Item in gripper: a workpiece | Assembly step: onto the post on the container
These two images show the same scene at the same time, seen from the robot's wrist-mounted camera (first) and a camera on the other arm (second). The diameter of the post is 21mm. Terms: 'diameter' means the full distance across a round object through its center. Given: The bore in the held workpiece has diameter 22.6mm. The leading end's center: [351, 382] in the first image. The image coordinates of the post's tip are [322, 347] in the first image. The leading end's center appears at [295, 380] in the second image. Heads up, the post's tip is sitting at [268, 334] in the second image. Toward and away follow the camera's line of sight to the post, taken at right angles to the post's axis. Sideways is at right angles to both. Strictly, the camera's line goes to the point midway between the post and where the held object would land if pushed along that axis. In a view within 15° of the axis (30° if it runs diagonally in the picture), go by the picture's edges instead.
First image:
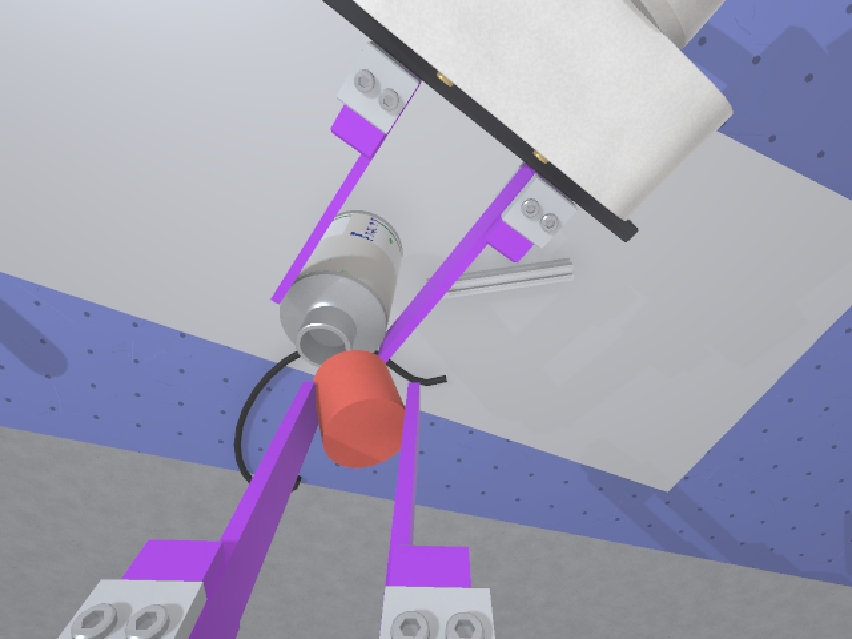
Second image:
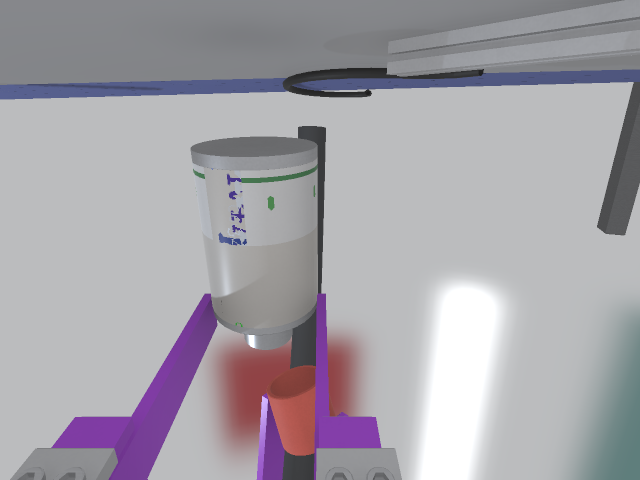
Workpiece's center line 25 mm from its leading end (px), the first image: [367, 431]
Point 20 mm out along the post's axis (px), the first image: [308, 383]
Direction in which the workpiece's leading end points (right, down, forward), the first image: [-0.31, -0.47, 0.82]
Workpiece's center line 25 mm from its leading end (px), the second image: [309, 431]
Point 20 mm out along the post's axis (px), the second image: [271, 369]
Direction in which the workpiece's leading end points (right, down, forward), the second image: [-0.25, -0.96, -0.13]
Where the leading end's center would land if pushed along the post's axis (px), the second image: [293, 347]
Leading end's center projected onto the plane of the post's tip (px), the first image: [361, 348]

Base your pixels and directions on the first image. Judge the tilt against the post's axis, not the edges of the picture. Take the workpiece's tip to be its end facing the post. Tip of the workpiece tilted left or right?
Left

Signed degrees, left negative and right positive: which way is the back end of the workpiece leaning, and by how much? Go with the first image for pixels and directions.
+19°

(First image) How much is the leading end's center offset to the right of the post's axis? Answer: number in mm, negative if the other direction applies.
13.4

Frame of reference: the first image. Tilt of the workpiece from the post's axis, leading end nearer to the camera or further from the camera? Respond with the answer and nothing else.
Further

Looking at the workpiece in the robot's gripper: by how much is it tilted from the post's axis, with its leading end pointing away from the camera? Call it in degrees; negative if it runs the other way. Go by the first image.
12

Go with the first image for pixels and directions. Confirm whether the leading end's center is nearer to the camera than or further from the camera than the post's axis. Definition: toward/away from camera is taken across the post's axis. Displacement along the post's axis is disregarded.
Nearer

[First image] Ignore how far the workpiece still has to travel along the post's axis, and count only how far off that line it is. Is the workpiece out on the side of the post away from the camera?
No
